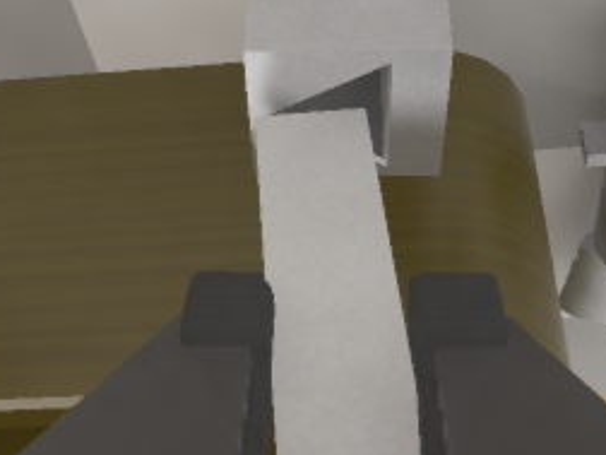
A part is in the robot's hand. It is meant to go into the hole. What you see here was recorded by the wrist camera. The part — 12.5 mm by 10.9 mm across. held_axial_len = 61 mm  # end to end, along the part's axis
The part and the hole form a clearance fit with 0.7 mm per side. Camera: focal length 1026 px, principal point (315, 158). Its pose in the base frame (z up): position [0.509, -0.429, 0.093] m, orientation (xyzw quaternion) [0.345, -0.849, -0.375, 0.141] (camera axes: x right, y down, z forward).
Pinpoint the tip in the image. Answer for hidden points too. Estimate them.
(310, 134)
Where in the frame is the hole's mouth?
(347, 117)
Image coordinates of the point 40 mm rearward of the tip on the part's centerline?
(348, 442)
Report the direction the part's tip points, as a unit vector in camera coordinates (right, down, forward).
[-0.09, -0.69, 0.71]
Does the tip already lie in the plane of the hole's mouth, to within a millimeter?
yes
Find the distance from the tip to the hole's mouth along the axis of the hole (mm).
0.9 mm
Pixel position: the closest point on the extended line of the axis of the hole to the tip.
(347, 122)
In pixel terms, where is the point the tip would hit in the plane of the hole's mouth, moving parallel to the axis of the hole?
(310, 128)
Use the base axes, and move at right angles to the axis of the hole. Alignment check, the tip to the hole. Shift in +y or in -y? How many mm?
-y, 4.3 mm
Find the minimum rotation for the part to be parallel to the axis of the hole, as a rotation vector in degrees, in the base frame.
[-6, 2, 0]
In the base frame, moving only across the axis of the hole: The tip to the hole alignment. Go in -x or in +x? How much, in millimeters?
-x, 1.7 mm
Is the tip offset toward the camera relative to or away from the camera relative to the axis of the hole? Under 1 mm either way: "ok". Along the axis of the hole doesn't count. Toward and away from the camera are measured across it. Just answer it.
away
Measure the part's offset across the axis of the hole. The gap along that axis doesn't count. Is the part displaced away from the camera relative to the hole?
Yes
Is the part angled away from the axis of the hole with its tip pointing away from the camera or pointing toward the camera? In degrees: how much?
away, 3 degrees
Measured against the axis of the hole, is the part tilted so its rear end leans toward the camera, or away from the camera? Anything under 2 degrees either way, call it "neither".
toward
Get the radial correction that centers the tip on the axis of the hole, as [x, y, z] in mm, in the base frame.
[-1.7, -4.3, 0.0]
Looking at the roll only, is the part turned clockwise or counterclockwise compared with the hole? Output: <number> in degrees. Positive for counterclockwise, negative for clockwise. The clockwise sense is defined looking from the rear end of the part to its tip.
-30
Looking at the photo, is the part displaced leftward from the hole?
Yes
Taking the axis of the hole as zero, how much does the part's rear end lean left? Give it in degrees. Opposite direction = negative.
-6
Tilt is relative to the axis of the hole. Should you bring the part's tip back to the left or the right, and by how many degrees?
The right, 6°
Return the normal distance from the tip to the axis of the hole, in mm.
4.6 mm
